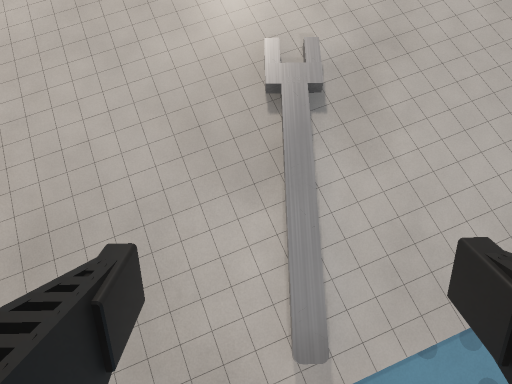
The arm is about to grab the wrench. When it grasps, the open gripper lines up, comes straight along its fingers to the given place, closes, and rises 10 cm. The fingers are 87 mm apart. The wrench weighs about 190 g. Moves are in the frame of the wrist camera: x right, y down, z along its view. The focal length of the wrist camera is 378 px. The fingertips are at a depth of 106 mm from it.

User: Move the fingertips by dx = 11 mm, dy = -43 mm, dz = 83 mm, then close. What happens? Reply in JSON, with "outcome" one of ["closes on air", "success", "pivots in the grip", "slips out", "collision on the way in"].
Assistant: {"outcome": "success"}

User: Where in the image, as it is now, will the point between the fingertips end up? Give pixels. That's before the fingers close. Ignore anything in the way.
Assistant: [301, 151]

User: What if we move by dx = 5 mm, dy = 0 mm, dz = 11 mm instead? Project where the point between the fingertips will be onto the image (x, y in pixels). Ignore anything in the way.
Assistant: [306, 263]

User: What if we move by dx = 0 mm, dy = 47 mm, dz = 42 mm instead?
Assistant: [284, 369]

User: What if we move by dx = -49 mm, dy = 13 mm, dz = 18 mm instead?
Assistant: [141, 298]

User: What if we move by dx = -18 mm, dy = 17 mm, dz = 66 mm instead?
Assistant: [241, 277]

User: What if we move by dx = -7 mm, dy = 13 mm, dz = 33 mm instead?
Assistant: [266, 286]

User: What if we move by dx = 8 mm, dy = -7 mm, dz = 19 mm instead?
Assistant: [313, 237]

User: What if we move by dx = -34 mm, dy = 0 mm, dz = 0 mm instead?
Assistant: [174, 270]
